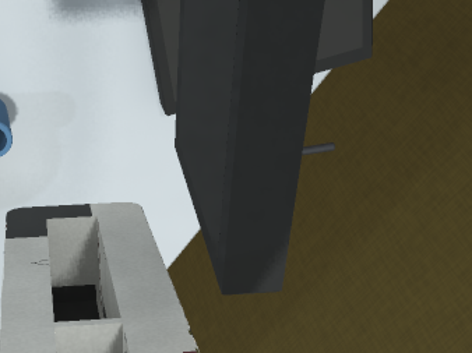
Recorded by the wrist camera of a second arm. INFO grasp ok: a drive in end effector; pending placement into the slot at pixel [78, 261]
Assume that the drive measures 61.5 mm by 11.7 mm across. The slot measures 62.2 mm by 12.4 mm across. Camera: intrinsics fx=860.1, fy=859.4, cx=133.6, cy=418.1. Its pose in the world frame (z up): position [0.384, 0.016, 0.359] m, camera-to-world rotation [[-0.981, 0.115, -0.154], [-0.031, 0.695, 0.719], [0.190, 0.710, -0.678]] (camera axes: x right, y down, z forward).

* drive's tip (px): (221, 213)
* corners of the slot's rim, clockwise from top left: (46, 219), (96, 216), (121, 317), (54, 322)
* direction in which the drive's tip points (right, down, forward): [0.00, 0.72, 0.69]
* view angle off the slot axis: 70°
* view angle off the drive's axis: 60°
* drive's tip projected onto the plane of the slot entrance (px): (220, 248)
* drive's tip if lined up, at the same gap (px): (76, 225)
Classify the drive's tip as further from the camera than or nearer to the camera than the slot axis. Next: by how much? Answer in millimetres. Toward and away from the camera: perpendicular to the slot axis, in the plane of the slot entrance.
6.5 mm further
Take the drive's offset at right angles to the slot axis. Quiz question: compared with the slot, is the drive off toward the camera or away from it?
Away from it
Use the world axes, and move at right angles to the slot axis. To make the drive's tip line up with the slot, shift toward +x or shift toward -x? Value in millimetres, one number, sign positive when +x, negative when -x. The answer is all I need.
31.8
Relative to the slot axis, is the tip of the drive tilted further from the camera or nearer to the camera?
further
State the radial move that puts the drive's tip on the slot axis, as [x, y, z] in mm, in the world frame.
[31.8, 0.0, 0.1]
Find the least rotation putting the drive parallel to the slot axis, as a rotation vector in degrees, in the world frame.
[13, 0, -1]
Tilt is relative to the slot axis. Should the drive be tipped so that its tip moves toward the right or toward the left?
Its tip should move toward the right.
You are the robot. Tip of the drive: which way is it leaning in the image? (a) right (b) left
b
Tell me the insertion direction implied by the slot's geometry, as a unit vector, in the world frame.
[0.00, 0.96, 0.27]
